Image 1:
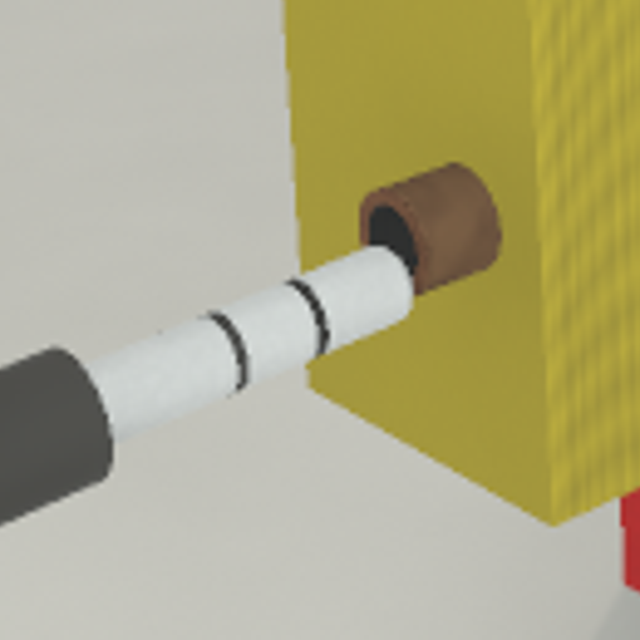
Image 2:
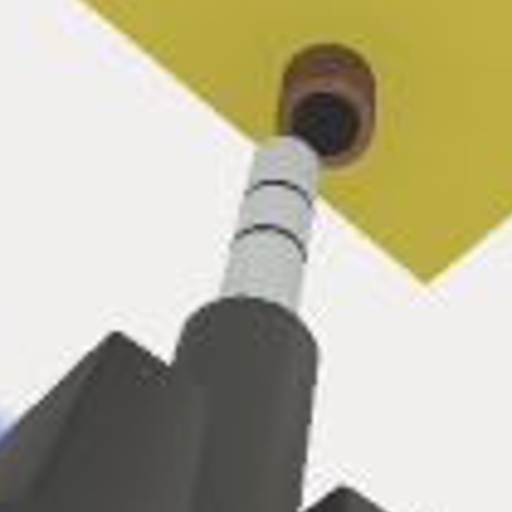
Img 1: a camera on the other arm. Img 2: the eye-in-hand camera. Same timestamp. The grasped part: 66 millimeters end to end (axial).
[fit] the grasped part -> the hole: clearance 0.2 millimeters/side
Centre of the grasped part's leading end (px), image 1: (396, 279)
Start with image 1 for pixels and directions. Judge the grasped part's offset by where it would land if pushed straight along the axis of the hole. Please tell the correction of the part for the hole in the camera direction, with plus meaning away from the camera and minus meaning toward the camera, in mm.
+3.3 mm
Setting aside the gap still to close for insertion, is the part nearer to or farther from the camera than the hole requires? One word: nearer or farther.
nearer
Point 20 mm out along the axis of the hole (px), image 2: (314, 240)
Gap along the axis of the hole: 2.9 mm
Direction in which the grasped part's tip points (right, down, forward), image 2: [0.07, -0.61, 0.79]
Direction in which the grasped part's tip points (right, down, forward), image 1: [0.77, -0.22, 0.60]
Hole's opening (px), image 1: (392, 244)
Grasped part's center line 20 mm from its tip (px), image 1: (187, 367)
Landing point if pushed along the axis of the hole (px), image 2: (289, 148)
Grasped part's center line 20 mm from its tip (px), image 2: (263, 281)
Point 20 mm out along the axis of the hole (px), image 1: (187, 320)
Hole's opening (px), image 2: (324, 124)
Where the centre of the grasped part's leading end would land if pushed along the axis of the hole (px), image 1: (424, 268)
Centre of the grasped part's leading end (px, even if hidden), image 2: (286, 163)
